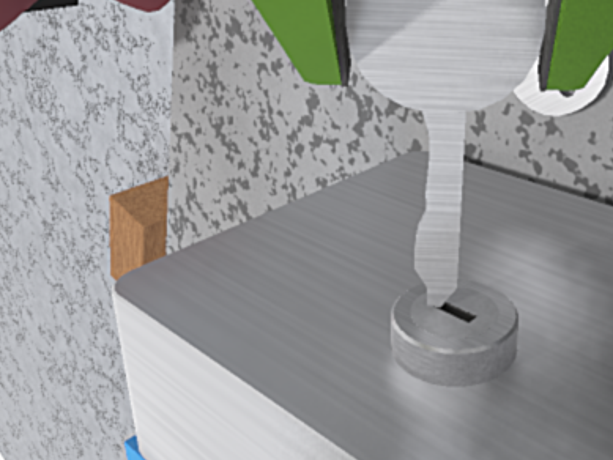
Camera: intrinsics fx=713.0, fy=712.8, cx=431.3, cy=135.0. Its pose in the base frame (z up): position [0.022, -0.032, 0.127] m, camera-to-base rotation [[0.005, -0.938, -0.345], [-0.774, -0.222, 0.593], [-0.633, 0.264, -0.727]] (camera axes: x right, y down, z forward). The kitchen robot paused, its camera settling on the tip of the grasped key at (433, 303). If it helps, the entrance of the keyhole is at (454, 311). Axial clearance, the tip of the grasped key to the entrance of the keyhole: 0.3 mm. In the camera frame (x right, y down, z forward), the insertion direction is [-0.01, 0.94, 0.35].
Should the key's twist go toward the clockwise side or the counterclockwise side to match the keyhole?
clockwise

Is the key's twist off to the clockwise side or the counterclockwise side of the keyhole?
counterclockwise

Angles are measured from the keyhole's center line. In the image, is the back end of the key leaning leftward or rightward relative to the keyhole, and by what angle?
Rightward, 1.7°

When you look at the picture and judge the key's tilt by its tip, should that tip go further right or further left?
The tip should go further right.

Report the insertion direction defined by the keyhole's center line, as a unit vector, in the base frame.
[-1.00, 0.00, 0.00]

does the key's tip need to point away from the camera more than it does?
yes

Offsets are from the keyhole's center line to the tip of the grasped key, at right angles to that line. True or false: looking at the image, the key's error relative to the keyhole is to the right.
False

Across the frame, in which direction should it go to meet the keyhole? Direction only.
right

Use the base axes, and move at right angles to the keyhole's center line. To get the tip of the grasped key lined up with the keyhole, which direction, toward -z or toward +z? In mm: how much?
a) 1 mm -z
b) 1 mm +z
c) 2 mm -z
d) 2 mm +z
a

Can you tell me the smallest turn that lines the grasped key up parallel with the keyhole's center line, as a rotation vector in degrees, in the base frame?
[0, -5, -2]

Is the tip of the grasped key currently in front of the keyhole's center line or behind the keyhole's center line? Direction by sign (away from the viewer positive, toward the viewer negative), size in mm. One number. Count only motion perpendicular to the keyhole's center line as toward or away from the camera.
1

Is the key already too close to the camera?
No

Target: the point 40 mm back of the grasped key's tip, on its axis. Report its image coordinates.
(445, 15)

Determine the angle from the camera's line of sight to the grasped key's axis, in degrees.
61.2°

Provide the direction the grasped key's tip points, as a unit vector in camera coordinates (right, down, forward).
[-0.04, 0.96, 0.27]

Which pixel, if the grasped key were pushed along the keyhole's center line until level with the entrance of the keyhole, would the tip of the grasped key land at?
(433, 304)
